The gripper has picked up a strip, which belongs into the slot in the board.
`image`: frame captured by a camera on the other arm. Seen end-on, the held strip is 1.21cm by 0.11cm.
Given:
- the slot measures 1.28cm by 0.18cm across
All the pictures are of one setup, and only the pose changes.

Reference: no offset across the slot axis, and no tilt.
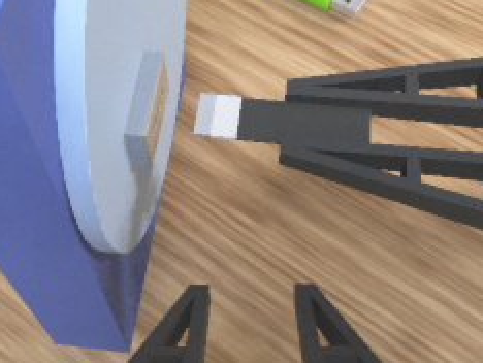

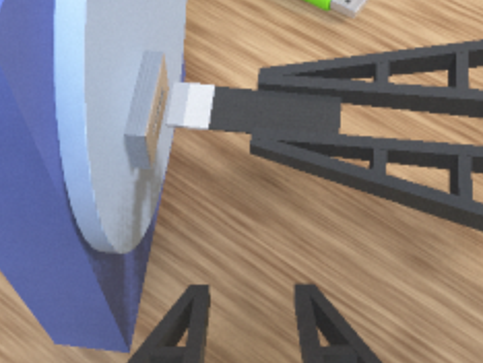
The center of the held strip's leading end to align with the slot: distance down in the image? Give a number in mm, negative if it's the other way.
2
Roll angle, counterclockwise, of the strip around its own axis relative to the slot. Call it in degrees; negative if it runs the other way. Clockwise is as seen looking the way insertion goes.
6
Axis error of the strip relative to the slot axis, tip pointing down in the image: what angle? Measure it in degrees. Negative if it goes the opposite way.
0
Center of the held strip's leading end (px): (170, 103)
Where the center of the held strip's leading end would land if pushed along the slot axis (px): (161, 102)

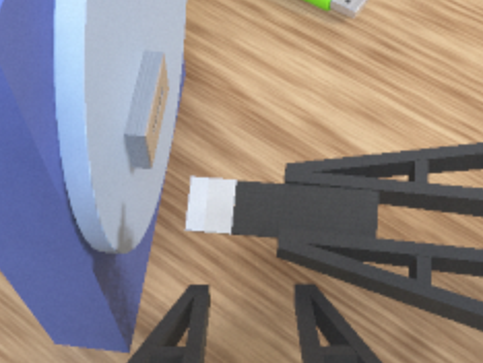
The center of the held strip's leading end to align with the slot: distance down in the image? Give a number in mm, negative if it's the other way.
-20
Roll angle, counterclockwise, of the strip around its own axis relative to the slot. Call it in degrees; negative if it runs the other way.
16
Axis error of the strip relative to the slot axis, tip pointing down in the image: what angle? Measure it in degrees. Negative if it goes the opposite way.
2
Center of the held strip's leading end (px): (188, 203)
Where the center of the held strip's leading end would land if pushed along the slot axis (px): (139, 198)
